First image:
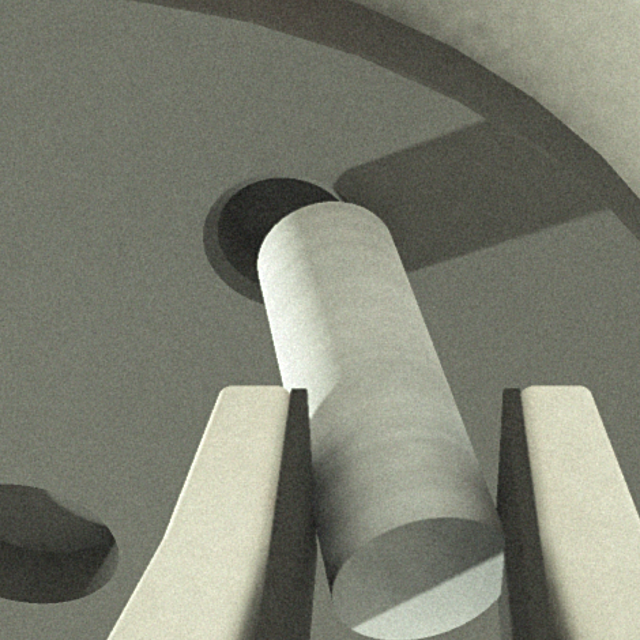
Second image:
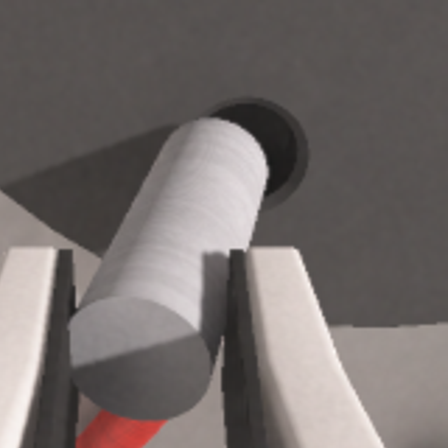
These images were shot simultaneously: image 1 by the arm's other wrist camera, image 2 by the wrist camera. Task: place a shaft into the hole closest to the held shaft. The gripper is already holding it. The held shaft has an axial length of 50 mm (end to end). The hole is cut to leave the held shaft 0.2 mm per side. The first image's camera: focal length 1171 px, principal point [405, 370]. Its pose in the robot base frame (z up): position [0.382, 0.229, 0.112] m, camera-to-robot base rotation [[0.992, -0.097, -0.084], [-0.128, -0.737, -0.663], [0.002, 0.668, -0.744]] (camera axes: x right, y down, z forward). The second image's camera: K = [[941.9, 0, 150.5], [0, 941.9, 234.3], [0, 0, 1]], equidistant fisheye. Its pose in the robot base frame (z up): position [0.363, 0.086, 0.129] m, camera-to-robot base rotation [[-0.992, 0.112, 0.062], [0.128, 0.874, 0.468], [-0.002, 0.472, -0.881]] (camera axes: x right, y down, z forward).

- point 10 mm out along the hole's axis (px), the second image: [251, 184]
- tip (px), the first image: [326, 260]
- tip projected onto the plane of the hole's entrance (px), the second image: [211, 159]
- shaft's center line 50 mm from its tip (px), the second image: [136, 359]
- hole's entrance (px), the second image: [245, 157]
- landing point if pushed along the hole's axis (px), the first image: [328, 241]
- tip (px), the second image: [213, 169]
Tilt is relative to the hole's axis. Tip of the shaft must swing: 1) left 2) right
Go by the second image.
1
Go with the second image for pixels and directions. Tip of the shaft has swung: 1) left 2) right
2
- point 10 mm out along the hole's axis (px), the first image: [279, 293]
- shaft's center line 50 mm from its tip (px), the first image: [422, 578]
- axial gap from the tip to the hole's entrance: 3.9 mm
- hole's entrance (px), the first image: [285, 243]
